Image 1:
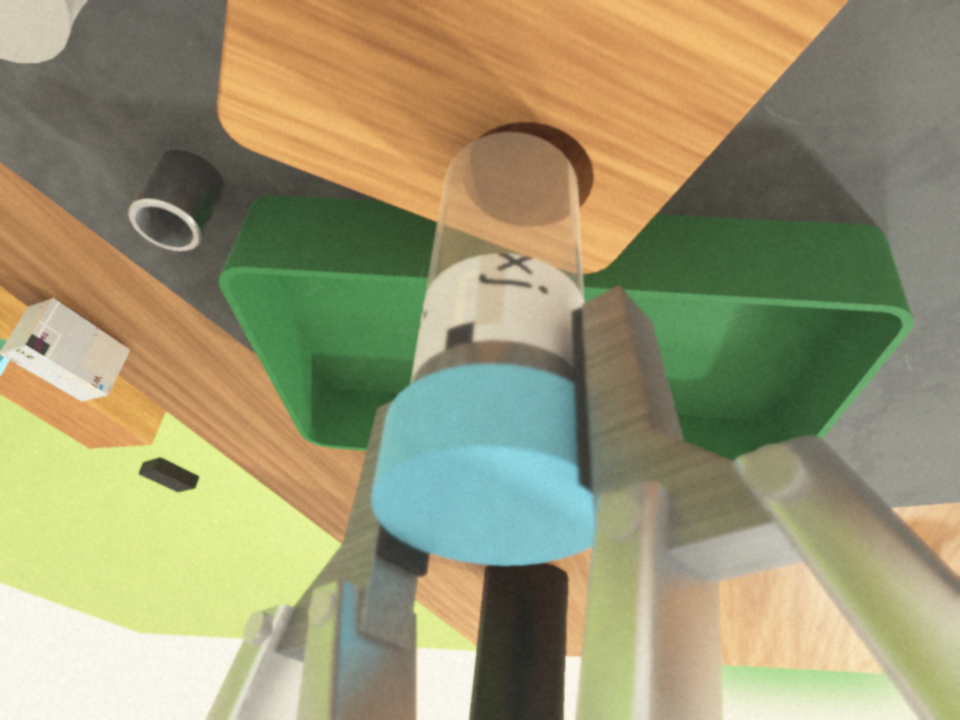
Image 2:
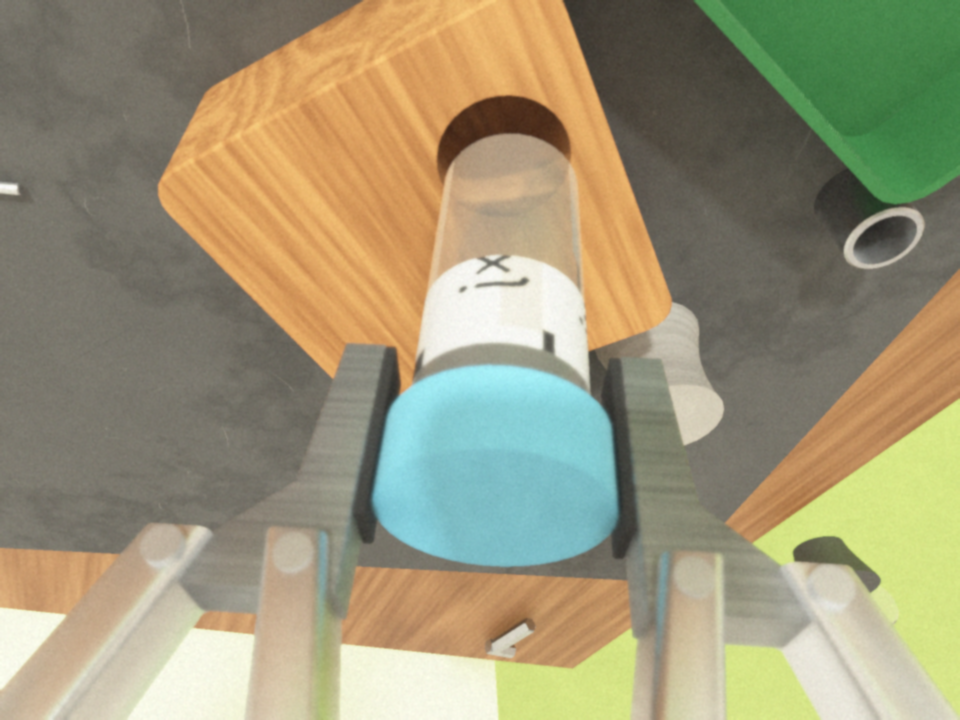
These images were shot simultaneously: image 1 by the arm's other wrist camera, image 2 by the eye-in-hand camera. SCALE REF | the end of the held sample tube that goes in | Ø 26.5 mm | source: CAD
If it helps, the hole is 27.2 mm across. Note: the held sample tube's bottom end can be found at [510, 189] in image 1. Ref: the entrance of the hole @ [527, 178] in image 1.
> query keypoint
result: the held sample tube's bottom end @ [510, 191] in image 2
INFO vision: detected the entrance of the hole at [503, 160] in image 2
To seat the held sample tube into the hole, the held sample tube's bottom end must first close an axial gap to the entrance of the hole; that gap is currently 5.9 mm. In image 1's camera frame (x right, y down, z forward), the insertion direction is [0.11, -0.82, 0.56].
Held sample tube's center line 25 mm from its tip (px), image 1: [505, 274]
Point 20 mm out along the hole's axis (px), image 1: [519, 249]
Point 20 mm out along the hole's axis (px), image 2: [511, 218]
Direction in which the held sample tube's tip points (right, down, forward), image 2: [0.06, -0.76, 0.65]
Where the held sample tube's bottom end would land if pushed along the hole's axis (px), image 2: [508, 175]
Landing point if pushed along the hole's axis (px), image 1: [512, 170]
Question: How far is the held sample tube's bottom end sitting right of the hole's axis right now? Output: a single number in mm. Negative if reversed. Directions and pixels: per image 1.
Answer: -3.1
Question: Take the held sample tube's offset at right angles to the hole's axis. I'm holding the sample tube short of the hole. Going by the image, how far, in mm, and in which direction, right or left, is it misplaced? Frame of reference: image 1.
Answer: 3.1 mm, left
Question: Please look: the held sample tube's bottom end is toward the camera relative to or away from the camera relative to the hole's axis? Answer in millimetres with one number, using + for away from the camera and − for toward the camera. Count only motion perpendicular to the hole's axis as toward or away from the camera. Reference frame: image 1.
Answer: -1.7
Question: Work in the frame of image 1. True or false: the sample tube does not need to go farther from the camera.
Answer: False
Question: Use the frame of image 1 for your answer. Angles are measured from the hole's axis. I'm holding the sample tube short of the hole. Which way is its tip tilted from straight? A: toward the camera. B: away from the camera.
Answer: B
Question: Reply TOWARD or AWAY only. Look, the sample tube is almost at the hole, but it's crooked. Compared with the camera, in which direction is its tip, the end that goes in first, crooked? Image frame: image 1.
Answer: AWAY
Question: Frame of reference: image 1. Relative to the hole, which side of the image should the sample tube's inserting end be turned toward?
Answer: Right
